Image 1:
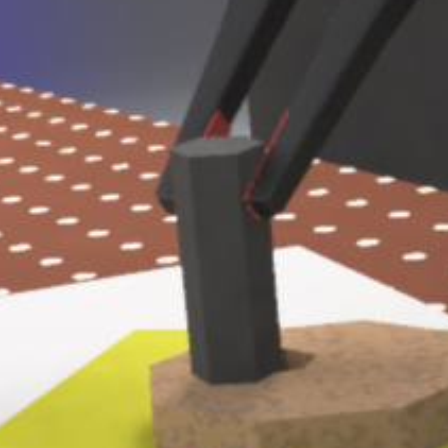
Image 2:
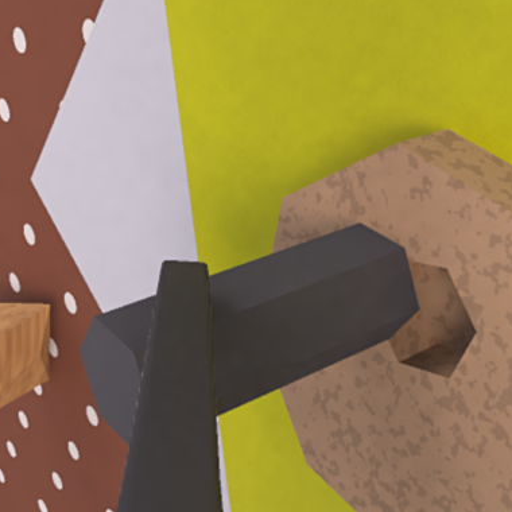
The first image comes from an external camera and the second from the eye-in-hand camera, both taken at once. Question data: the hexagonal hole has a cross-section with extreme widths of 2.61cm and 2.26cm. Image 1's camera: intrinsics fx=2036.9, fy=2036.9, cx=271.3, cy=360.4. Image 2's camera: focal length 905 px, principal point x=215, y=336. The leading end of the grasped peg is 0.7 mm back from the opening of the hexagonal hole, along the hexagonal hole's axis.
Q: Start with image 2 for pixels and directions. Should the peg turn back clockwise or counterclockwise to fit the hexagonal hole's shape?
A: counterclockwise
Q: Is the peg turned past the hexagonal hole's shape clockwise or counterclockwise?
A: clockwise
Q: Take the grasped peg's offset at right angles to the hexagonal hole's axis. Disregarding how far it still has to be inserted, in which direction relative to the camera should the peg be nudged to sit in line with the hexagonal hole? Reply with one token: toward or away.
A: toward
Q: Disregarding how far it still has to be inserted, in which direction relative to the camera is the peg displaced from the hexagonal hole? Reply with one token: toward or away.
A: away
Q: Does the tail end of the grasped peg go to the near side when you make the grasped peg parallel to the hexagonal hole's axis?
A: Yes
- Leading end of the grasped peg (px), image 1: x=237, y=370
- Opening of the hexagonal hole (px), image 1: x=271, y=361
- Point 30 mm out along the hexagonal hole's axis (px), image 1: x=261, y=253
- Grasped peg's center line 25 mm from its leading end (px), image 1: x=229, y=280
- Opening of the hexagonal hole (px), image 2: x=421, y=317
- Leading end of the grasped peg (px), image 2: x=374, y=281
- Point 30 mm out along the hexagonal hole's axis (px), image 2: x=310, y=368
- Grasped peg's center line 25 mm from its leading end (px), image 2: x=279, y=319
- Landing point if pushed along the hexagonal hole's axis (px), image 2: x=377, y=280
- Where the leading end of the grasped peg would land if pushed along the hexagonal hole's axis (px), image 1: x=237, y=373
